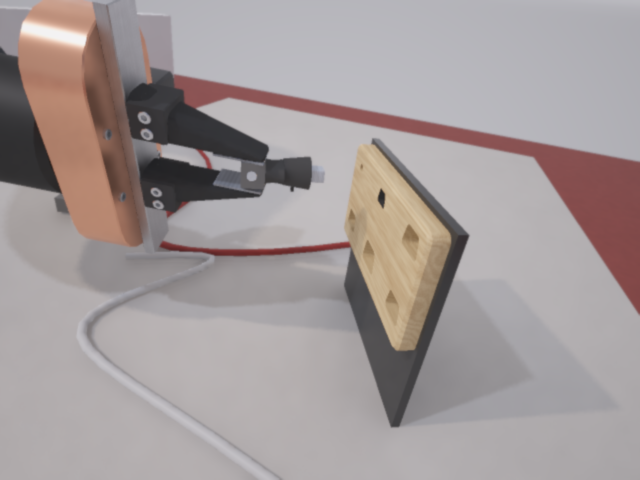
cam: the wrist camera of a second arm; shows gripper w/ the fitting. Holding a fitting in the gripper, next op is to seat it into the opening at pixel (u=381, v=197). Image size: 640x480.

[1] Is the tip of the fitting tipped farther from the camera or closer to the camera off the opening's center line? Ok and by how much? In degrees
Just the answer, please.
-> 0.0°

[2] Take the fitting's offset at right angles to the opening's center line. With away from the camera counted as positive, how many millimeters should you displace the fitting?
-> -16 mm

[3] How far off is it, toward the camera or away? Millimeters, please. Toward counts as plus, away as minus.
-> -16 mm

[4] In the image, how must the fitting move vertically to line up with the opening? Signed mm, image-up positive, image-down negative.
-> -10 mm

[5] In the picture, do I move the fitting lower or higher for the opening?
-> Move it lower in the picture.

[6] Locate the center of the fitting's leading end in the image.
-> [323, 174]

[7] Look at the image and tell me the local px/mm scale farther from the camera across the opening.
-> 0.7

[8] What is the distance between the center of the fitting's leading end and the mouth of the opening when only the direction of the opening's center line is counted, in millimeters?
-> 27

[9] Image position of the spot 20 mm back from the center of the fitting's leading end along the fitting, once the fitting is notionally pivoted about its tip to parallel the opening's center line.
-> [284, 171]

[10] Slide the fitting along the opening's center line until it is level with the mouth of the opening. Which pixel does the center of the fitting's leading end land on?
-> [372, 177]
